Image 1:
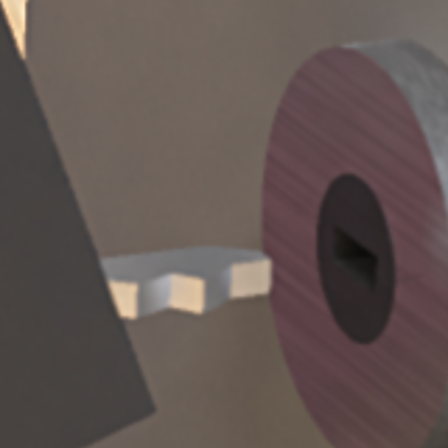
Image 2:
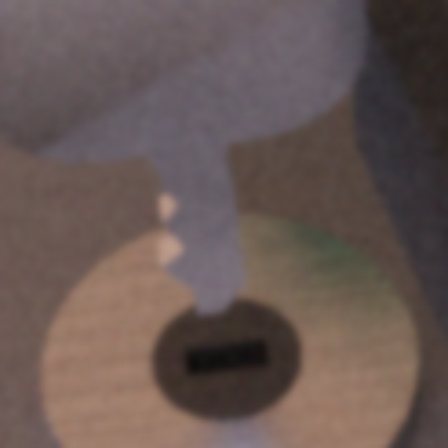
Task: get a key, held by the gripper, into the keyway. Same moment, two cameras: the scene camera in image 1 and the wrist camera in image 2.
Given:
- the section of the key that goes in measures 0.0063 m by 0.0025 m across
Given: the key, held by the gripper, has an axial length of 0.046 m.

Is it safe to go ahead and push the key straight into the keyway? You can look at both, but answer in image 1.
No. Shift the key 0.6 mm farther from the camera. Then push it straight in.
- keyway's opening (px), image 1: [355, 259]
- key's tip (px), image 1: [264, 271]
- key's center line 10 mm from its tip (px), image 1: [135, 288]
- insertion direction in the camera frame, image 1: [0.92, -0.14, 0.36]
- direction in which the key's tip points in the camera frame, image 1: [0.93, -0.14, 0.35]
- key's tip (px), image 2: [208, 300]
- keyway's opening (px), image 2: [226, 357]
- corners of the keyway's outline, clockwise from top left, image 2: [183, 349], [265, 338], [269, 366], [186, 377]
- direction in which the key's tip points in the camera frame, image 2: [0.17, 0.75, 0.64]
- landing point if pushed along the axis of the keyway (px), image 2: [219, 360]
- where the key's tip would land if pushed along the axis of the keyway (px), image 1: [359, 259]
